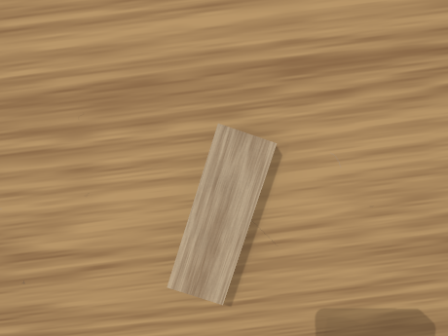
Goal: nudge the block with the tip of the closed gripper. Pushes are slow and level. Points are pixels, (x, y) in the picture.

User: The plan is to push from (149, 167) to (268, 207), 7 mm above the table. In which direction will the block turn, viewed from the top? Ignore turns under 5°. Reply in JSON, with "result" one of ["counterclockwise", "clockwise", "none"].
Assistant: {"result": "clockwise"}
